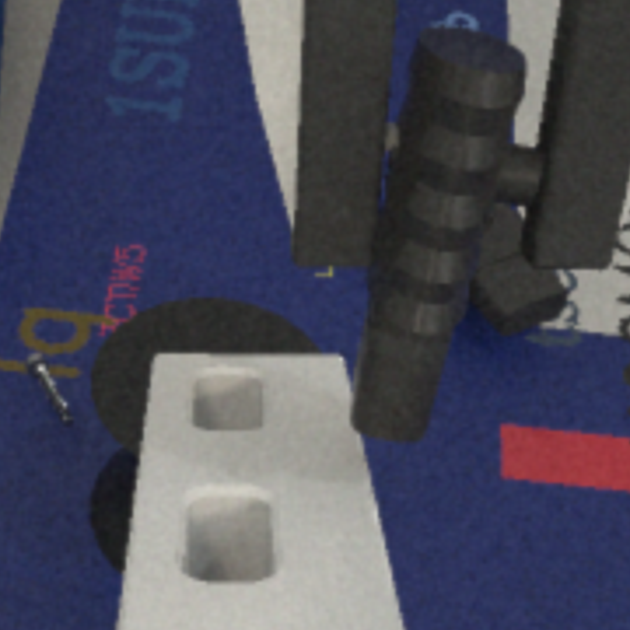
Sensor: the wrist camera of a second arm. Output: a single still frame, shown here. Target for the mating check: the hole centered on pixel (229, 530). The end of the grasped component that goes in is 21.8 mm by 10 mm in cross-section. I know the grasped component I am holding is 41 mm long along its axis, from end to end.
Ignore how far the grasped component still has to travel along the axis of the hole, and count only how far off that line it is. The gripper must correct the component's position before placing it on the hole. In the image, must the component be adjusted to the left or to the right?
To the left

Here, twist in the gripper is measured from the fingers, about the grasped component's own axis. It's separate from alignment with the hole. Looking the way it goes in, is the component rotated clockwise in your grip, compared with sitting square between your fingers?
Yes

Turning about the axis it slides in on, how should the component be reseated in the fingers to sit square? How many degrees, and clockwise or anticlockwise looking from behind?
7 degrees anticlockwise

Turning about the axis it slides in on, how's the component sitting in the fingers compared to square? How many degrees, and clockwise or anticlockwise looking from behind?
7 degrees clockwise

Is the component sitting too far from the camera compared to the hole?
Yes

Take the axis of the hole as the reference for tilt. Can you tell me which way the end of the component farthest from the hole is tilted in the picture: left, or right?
Right

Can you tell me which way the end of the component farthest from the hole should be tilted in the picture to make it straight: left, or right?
Left

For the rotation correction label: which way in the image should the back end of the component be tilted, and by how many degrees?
Left, 7°

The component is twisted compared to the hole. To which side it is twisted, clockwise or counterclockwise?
Clockwise

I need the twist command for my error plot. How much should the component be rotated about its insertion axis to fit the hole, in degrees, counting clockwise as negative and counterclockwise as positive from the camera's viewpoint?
7°
